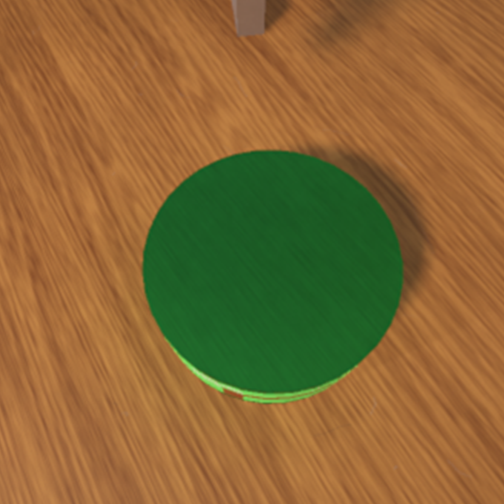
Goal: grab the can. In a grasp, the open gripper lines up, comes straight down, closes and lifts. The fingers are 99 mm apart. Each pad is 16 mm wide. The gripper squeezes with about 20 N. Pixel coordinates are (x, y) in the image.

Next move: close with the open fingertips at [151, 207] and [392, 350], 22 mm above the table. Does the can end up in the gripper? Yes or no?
Yes
